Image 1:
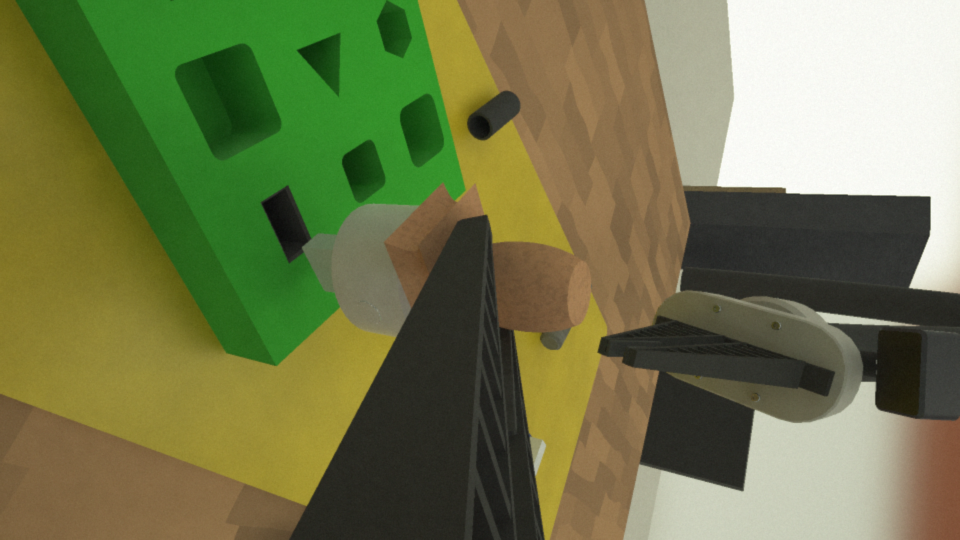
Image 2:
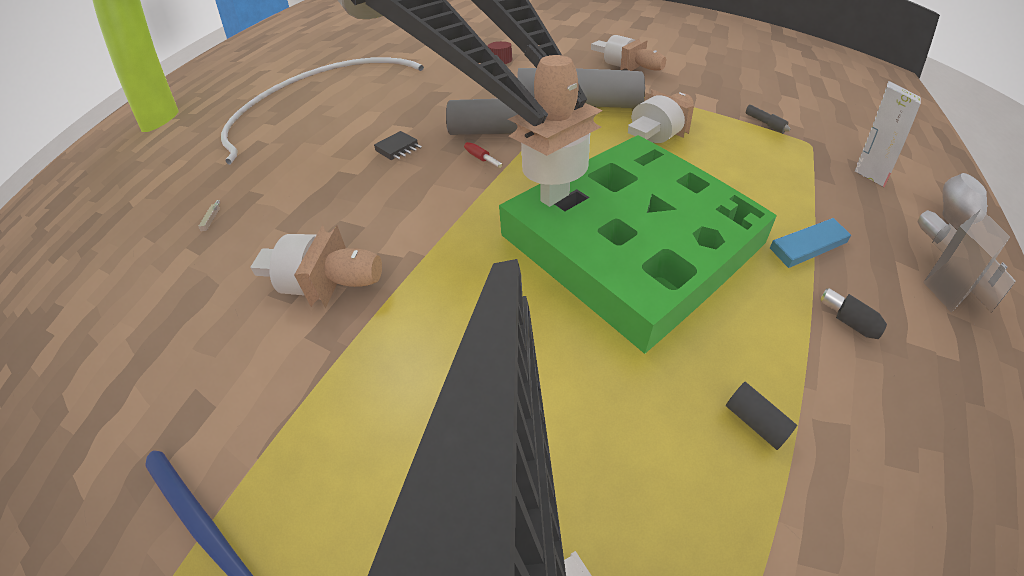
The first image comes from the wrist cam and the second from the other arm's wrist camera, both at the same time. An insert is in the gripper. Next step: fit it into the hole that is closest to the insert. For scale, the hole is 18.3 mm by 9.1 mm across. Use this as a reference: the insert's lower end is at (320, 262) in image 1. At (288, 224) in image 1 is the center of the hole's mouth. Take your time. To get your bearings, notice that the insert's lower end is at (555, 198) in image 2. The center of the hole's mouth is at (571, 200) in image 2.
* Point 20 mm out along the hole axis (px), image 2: (572, 171)
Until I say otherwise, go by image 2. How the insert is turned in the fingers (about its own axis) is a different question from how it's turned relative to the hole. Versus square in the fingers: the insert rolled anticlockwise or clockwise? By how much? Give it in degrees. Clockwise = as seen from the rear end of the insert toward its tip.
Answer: Anticlockwise, 4 degrees
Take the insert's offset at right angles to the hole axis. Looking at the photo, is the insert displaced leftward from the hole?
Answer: Yes
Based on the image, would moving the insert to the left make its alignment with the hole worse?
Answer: Yes
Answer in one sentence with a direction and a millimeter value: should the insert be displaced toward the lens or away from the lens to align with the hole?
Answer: It should be displaced 8.0 mm away from the lens.
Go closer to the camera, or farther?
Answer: Farther.
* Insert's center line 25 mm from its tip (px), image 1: (386, 270)
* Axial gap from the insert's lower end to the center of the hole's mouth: 7.1 mm
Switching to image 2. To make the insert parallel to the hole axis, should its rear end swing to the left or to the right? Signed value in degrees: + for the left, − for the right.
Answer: 0
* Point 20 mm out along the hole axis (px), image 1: (339, 228)
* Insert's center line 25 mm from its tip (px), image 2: (555, 160)
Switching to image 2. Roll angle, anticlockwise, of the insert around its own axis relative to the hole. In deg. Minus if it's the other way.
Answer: 4
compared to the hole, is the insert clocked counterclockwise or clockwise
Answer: counterclockwise
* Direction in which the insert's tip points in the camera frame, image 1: [-0.86, -0.09, 0.50]
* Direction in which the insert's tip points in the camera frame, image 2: [0.05, 0.67, 0.75]
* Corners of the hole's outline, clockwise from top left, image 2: (553, 202), (576, 190), (587, 197), (564, 210)
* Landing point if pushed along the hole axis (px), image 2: (555, 208)
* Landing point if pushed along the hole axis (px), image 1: (303, 260)
